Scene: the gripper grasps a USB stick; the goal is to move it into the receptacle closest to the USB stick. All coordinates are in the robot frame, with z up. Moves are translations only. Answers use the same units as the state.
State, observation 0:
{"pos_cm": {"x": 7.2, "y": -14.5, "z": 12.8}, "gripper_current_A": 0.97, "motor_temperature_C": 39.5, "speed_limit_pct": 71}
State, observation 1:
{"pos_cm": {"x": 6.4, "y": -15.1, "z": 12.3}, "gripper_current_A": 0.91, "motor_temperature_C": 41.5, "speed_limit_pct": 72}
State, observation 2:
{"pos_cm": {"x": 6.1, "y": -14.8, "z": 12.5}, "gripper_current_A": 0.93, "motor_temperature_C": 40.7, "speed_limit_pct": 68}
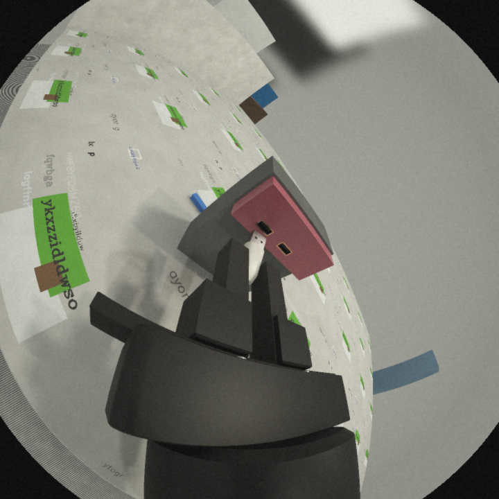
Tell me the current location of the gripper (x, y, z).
{"x": 6.1, "y": -14.8, "z": 12.5}
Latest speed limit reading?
68%
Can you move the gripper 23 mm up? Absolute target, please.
{"x": 6.1, "y": -14.8, "z": 14.8}
